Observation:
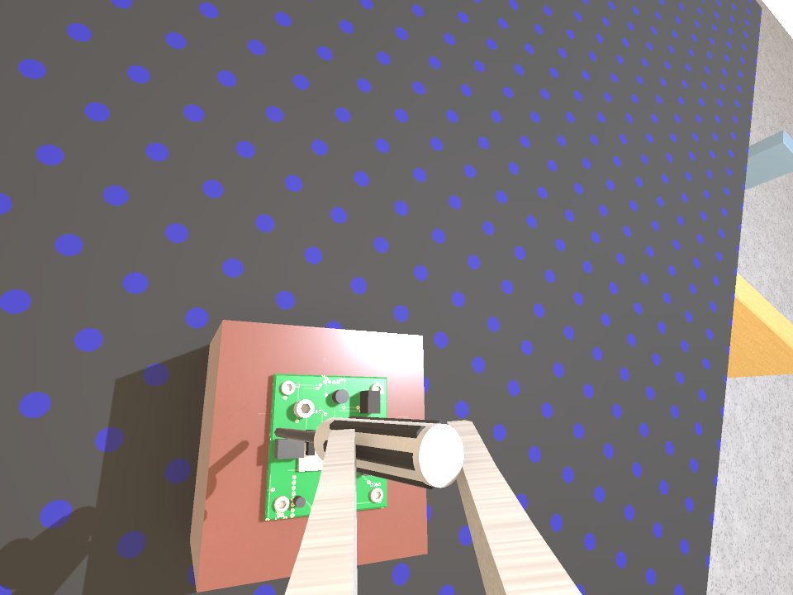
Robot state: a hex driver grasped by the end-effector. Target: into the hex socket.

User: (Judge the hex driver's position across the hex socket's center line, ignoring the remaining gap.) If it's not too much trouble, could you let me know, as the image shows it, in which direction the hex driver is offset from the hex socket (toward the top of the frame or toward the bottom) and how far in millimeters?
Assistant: Toward the bottom of the frame, 8 mm

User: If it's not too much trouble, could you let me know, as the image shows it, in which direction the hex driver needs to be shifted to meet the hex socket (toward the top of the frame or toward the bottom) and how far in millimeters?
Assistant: Toward the top of the frame, 8 mm

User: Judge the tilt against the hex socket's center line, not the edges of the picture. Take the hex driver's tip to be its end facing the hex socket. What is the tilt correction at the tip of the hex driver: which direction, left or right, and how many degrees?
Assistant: Right, 11°

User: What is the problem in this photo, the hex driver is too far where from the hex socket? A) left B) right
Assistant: A

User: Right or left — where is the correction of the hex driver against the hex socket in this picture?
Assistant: Right

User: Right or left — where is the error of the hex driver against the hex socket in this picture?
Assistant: Left
